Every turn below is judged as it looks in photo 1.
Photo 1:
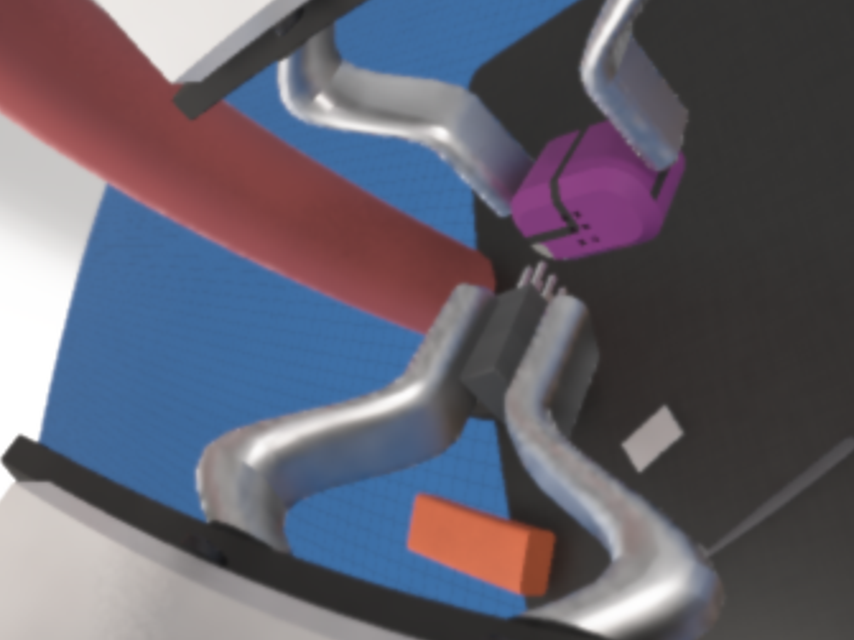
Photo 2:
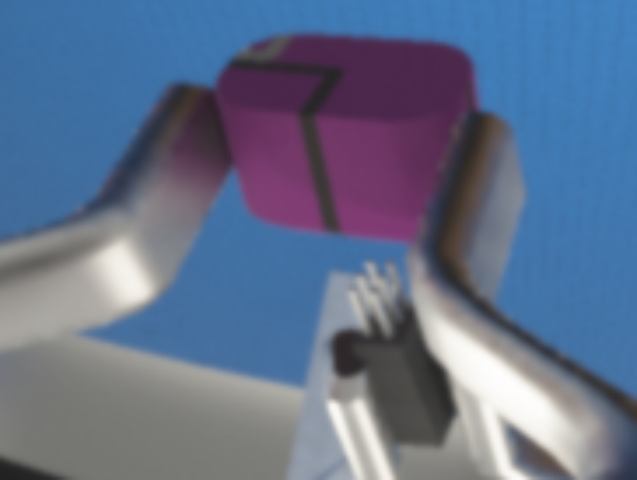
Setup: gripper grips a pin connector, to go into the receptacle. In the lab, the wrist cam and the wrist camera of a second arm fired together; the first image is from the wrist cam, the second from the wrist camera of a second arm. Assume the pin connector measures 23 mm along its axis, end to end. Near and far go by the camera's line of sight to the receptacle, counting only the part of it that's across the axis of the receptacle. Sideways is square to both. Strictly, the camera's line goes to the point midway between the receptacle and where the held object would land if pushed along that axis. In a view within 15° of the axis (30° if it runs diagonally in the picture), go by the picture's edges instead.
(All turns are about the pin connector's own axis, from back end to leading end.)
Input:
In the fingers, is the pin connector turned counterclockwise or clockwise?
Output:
Counterclockwise

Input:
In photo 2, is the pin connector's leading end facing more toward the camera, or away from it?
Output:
Toward
